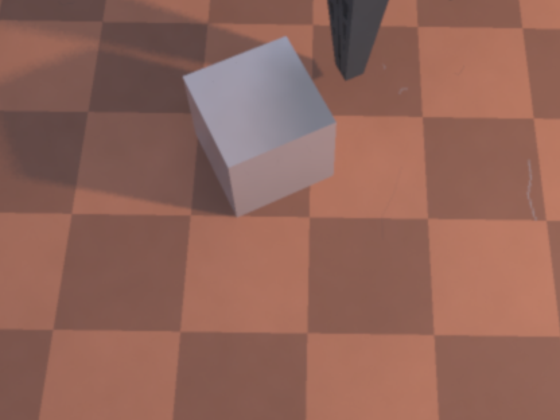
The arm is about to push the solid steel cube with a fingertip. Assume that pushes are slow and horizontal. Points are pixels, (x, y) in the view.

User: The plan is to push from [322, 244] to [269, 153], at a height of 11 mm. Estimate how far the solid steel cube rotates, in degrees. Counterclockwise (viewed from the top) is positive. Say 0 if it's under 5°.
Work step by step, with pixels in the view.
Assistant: In the view, it goes mostly up.
The center of mass is at [261, 128]. Projected to the push's height, it's at [262, 141].
The push's line passes through the center of mass.
Pushing up, through the center of mass, slides it with almost no turn.
Answer: 0
